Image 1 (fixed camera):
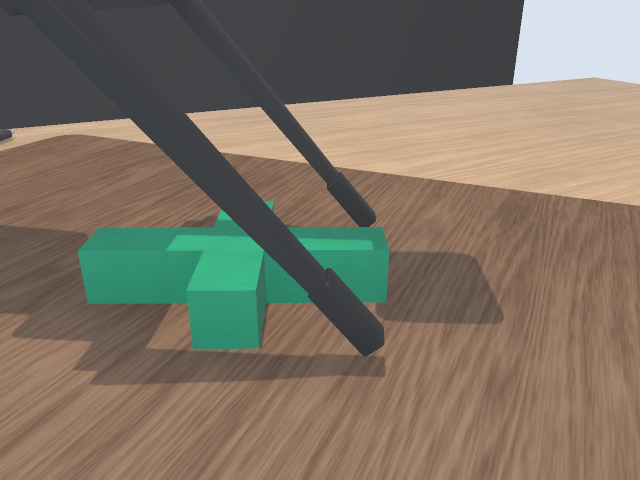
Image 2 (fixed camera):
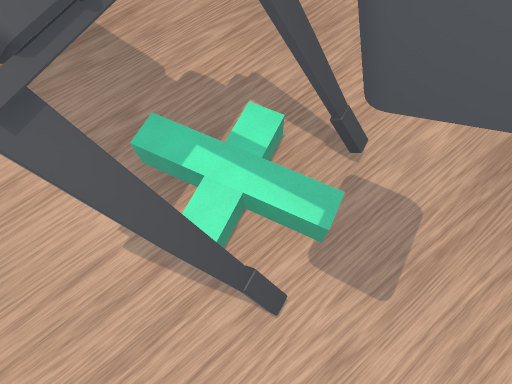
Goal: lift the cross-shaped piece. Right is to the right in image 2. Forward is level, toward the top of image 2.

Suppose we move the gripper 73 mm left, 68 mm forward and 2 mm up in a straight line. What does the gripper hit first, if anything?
The cross-shaped piece
